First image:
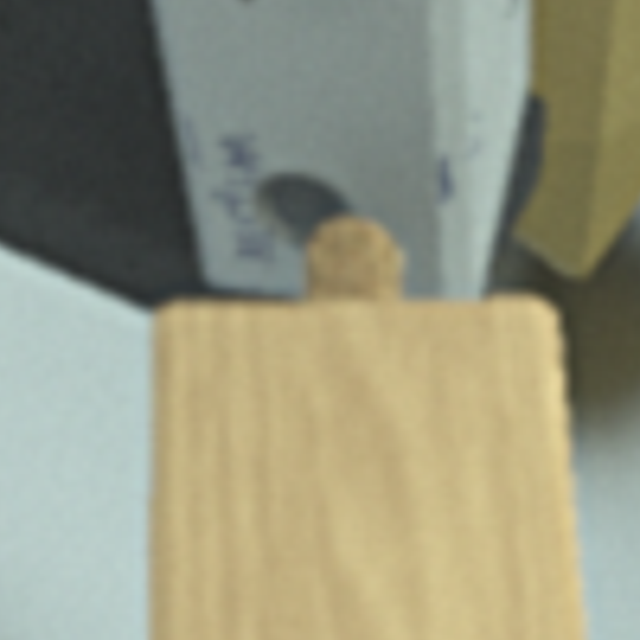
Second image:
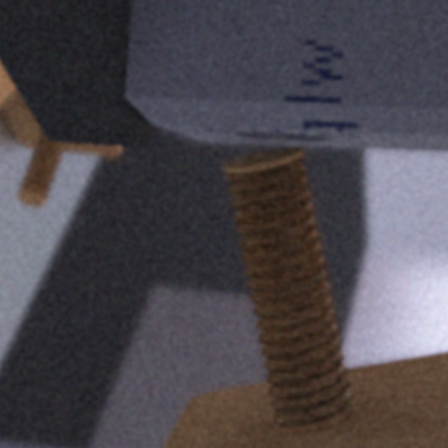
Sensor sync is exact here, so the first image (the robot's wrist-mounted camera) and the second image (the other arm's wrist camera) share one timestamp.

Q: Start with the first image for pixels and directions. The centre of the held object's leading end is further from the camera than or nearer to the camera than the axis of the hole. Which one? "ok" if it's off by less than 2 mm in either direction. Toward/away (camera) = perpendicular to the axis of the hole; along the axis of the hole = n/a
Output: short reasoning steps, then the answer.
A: The first image: tip at (351, 258), hole at (303, 212)
The second image: tip at (263, 156), hole at (284, 136)
Let g be the gap along the axis, d the offset away from the first image's camera, and s the offset to the right in the first image
s ≈ 3.5 mm
In the first image it looks 1.6 mm out along the axis: 0.76 g + 0.65 d - 0.01 s = 1.6
In the second image it looks -1.4 mm across the axis (right is positive): -1.0 d - 0.09 s = -1.4
Solving: g = 1.2 mm, d = 1.1 mm
So: ok
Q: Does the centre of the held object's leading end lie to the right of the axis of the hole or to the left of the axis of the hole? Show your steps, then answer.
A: Tip at (351, 258), hole at (303, 212)
Gap along the axis ≈ 1.2 mm
Pushed straight in, it lands at (355, 243)
Its miss has a component of 57.9 px to the right
Scale that way ≈ 16.53 px/mm
Offset = 57.9 / 16.53 = 3.5 mm
So: Right
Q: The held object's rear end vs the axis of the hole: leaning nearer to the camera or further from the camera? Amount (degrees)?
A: 16° nearer
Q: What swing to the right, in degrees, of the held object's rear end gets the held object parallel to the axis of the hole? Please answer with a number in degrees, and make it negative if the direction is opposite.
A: -10
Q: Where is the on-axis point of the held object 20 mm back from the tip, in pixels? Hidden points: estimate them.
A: (361, 480)
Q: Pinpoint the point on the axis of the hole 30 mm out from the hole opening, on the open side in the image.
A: (197, 628)
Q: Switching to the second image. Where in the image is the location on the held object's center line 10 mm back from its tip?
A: (291, 296)
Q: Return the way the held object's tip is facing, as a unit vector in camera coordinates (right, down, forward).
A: [-0.19, -0.98, -0.04]
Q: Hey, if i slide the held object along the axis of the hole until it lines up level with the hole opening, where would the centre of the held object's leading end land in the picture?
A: (264, 139)
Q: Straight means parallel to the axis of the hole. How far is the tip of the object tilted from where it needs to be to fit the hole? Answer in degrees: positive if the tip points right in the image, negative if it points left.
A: -14°
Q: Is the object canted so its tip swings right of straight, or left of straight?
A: Left
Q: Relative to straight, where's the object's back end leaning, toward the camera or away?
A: It's leaning away from the camera.
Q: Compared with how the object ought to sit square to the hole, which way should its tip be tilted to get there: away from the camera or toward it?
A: Away from the camera
